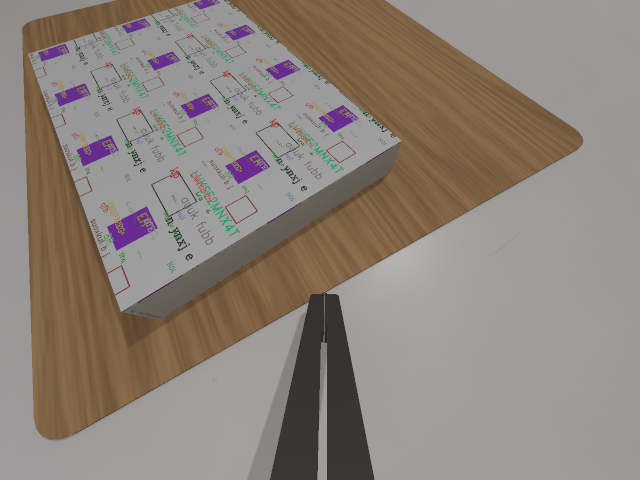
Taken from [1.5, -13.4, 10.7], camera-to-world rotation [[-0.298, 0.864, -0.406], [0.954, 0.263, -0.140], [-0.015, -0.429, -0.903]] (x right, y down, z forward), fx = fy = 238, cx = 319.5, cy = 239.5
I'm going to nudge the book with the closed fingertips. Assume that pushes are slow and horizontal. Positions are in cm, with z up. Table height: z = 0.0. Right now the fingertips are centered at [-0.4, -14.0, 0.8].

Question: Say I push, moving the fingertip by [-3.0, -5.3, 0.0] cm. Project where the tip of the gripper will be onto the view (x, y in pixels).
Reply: [240, 208]

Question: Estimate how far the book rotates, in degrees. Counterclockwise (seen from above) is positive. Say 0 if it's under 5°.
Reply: 0

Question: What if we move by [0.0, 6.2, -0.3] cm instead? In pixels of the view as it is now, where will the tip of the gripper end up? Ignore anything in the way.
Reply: [478, 348]
